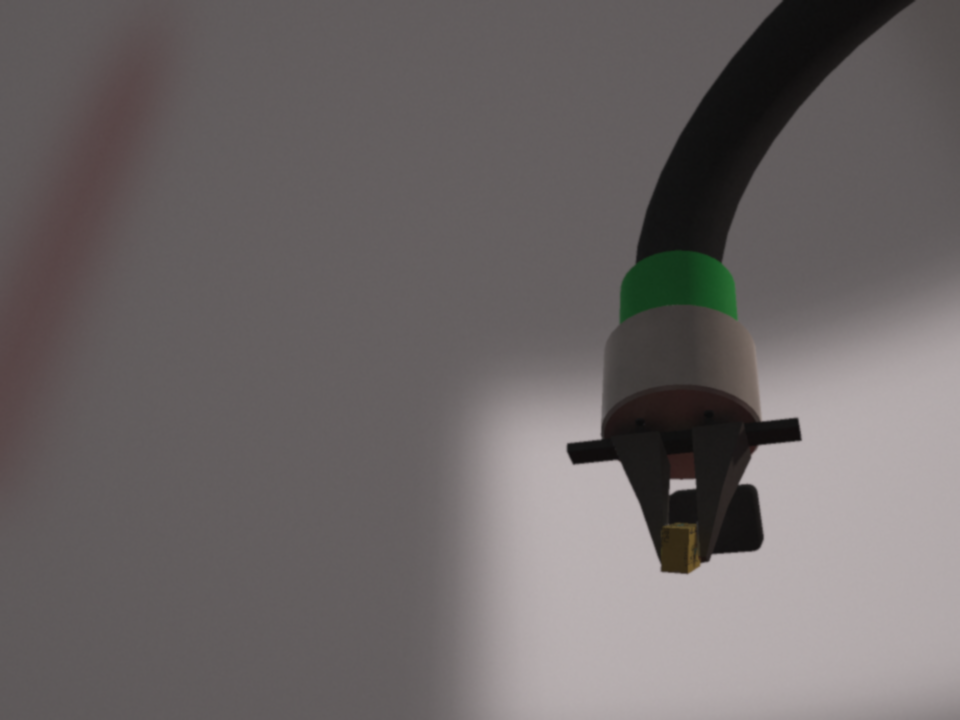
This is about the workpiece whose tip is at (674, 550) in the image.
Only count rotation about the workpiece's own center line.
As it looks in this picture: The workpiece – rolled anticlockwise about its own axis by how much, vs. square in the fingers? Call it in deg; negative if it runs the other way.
-8.3
